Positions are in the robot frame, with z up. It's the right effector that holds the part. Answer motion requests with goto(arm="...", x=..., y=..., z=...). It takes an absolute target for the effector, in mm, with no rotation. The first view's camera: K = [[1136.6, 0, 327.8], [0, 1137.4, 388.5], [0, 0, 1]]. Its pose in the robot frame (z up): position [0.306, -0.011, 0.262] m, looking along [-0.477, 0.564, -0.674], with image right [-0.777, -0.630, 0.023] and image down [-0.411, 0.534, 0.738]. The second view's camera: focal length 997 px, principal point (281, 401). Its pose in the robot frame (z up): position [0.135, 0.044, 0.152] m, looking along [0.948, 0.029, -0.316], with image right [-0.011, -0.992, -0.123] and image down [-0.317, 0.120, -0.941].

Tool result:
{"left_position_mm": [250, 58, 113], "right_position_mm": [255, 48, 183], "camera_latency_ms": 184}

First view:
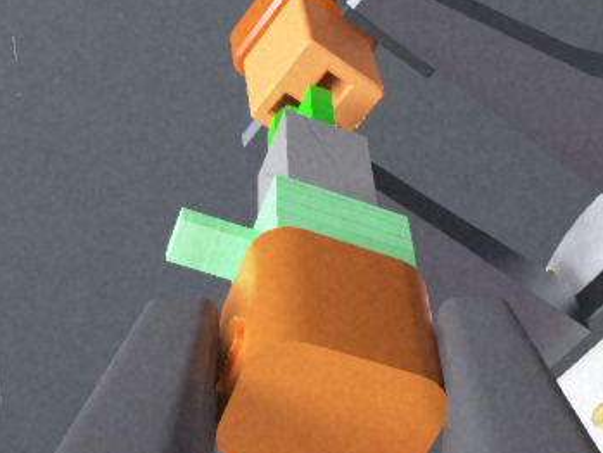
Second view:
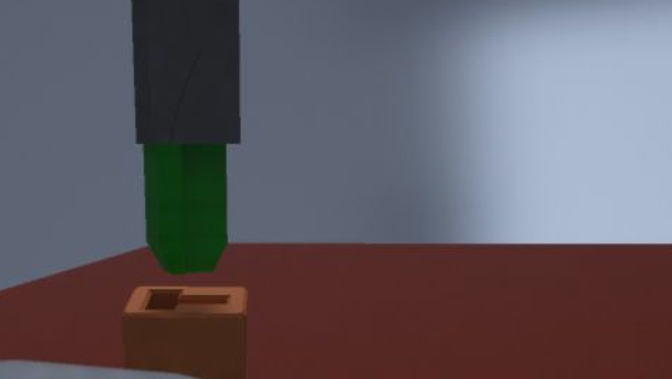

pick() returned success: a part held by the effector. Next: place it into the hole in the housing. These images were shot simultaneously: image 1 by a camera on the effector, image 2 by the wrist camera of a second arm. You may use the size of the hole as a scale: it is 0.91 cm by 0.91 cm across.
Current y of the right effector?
48 mm

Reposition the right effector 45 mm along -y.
goto(arm="right", x=255, y=3, z=183)

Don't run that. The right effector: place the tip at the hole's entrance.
goto(arm="right", x=253, y=48, z=180)
